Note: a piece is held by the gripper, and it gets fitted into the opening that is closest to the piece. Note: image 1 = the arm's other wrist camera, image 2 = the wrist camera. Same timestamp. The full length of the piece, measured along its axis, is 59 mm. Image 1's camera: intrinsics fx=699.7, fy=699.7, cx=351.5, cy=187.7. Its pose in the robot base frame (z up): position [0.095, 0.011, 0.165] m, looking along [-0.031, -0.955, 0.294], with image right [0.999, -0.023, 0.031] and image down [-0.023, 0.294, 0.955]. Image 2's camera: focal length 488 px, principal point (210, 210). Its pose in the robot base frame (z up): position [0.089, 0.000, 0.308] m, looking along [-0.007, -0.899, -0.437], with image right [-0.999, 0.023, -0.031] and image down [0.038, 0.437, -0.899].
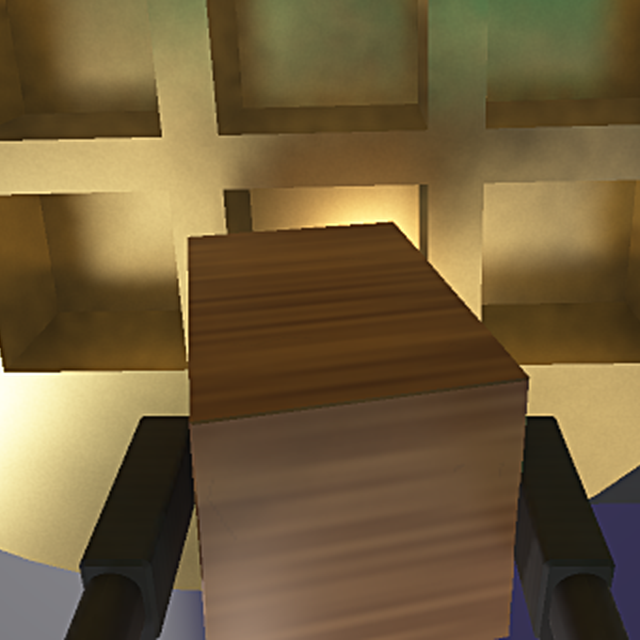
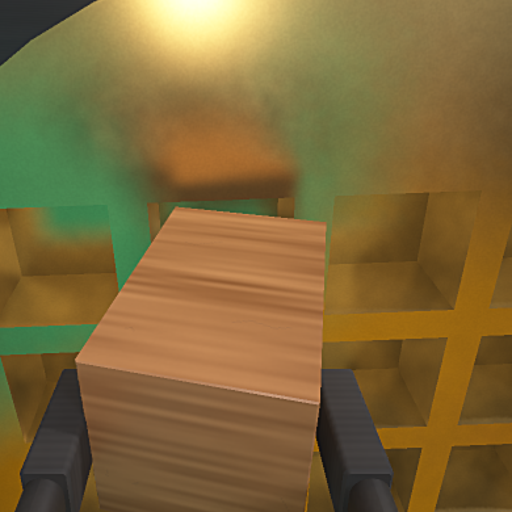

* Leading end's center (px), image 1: (295, 321)
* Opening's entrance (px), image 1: (329, 281)
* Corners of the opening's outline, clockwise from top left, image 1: (222, 189), (428, 184), (428, 366), (238, 369)
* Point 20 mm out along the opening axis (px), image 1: (323, 326)
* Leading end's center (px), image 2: (246, 276)
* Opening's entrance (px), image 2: (222, 263)
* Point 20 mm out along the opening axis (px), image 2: (225, 303)
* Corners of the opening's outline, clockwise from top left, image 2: (147, 203), (295, 197), (289, 316), (158, 321)
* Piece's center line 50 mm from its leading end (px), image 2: (204, 422)
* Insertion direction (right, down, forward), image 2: [-0.02, -0.44, 0.90]
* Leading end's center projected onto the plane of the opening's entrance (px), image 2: (242, 253)
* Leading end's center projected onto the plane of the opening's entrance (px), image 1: (301, 294)

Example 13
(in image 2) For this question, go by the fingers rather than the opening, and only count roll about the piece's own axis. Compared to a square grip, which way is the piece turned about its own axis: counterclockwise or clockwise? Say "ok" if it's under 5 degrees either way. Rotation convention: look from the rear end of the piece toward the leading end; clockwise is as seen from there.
ok

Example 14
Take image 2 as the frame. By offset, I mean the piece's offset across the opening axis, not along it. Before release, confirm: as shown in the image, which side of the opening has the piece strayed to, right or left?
Right

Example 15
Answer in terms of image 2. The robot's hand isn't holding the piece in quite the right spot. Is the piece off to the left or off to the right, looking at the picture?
It's off to the right.

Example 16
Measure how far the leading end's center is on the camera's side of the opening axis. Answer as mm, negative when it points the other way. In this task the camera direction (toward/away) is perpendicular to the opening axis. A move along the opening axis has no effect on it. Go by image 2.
2.5

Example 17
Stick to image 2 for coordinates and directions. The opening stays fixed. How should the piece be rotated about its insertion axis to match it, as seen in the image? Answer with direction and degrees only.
counterclockwise 2 degrees

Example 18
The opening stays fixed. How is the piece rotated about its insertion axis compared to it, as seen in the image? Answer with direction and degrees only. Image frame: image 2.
clockwise 2 degrees

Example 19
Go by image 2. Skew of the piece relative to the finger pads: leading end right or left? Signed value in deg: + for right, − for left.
13

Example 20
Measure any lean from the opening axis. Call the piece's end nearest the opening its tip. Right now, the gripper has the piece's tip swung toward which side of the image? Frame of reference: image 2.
Right

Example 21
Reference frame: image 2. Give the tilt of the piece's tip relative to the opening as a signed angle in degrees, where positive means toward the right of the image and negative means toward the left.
+14°

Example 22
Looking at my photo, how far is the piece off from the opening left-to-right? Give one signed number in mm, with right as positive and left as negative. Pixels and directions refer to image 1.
-5.4 mm

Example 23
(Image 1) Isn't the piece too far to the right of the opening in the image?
No
